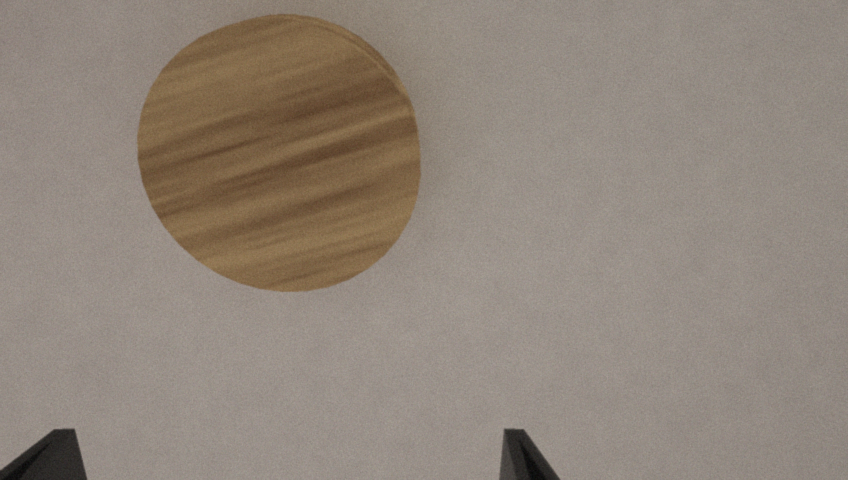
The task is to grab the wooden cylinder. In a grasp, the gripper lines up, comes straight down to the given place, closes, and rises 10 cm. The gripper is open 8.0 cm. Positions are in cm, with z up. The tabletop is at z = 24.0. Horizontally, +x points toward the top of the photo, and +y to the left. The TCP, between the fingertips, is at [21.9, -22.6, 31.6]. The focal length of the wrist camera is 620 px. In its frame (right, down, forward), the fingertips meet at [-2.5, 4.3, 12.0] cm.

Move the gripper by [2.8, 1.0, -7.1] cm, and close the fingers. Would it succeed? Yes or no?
Yes

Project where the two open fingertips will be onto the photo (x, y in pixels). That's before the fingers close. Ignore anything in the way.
[146, 200] and [434, 204]
